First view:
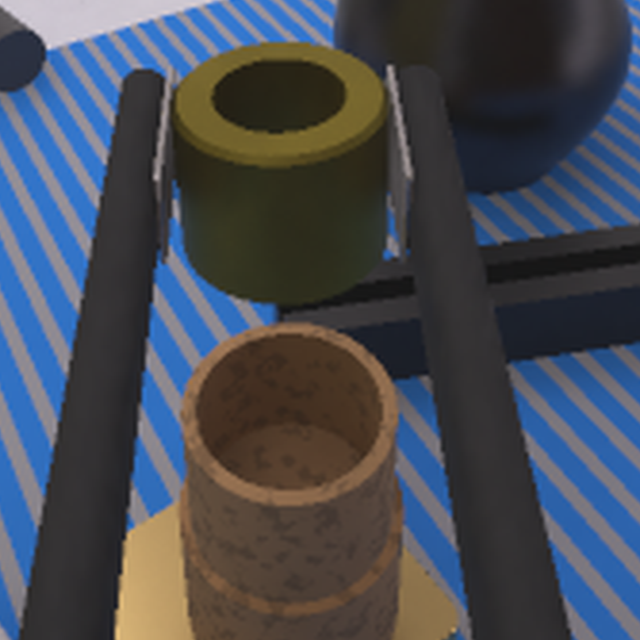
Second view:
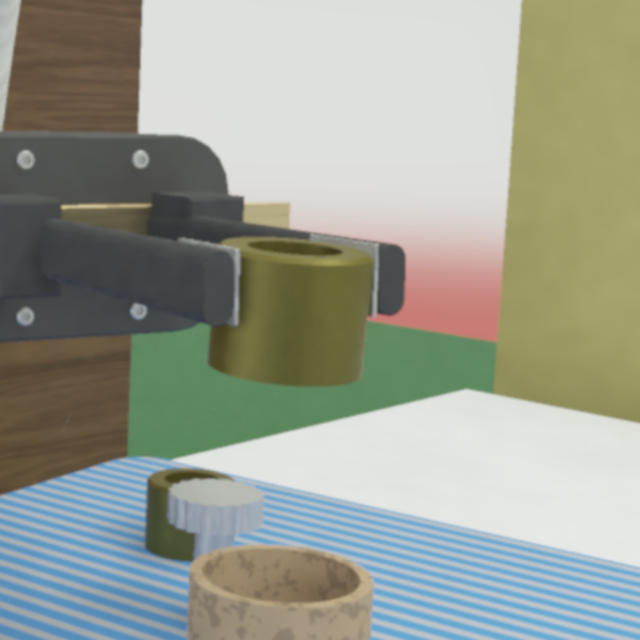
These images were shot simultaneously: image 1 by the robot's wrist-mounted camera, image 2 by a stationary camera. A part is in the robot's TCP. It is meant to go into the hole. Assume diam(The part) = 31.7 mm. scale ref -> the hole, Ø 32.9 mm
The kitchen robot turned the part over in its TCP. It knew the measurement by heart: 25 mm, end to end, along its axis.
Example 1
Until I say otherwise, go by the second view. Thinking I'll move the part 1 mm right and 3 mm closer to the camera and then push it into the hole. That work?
No. Tilt the part's top 2 deg left, pivoting on its leading end. Then make that move, and guide it straight in.
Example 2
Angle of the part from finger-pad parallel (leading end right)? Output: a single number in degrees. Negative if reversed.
-2
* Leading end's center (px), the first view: (285, 230)
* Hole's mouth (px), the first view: (289, 406)
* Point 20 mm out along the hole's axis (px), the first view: (287, 324)
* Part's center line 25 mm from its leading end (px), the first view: (279, 94)
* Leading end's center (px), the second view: (284, 367)
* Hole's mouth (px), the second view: (280, 574)
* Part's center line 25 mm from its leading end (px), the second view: (294, 248)
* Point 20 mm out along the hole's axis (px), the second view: (285, 481)
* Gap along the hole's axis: 43 mm
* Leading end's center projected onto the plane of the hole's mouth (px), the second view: (274, 569)
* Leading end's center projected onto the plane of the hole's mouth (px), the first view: (288, 420)
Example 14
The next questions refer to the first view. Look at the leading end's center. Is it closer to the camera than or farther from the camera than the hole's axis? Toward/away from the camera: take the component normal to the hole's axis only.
Closer
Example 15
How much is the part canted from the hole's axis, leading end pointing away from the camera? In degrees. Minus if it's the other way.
-2
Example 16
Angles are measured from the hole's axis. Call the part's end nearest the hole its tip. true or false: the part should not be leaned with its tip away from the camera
false
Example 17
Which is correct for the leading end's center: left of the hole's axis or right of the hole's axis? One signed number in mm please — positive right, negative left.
0
